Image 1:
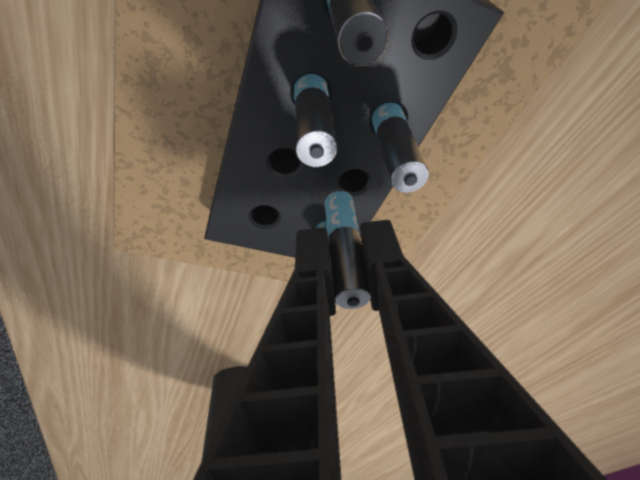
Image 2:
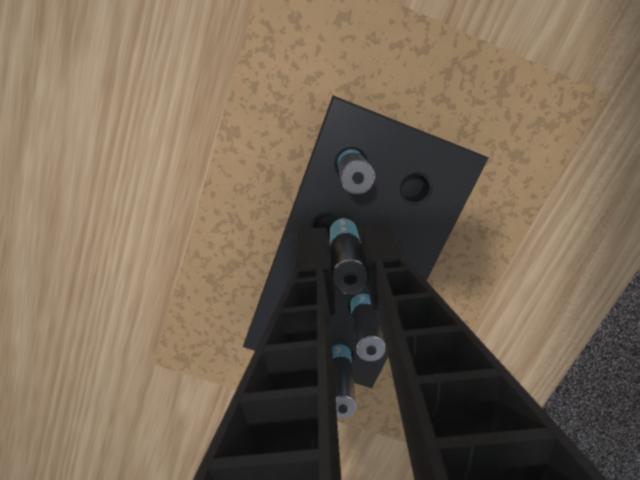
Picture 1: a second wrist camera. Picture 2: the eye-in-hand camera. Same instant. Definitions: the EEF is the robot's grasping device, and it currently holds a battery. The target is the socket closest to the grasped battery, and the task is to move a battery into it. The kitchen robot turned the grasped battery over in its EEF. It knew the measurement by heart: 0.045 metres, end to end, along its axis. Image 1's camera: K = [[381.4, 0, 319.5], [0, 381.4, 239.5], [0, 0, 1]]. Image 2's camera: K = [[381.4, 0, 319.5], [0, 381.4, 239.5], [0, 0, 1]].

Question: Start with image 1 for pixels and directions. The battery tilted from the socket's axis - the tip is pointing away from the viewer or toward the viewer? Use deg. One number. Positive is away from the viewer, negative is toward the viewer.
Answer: 0

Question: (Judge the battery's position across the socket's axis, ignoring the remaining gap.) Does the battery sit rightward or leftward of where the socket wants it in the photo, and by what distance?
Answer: Leftward, 6.8 mm

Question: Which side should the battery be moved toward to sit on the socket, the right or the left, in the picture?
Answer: right
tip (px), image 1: (338, 201)
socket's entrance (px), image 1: (354, 182)
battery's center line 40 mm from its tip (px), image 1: (351, 288)
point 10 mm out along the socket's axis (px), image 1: (357, 199)
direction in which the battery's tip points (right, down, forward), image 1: [-0.06, -0.72, 0.70]
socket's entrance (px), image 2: (326, 228)
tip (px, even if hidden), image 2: (343, 231)
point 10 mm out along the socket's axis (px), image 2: (326, 235)
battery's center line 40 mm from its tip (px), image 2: (349, 272)
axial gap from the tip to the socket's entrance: 9.2 mm
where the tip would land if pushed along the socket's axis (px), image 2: (342, 224)
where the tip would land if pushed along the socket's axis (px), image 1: (336, 186)
